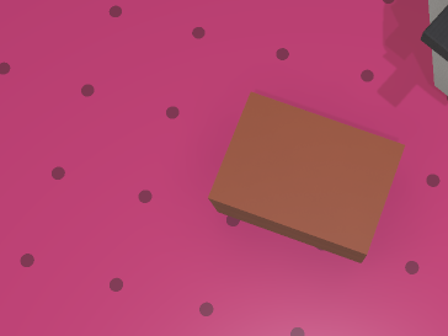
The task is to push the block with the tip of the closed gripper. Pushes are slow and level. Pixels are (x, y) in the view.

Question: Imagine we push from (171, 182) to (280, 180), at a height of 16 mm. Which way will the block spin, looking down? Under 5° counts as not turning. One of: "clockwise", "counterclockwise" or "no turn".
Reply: no turn
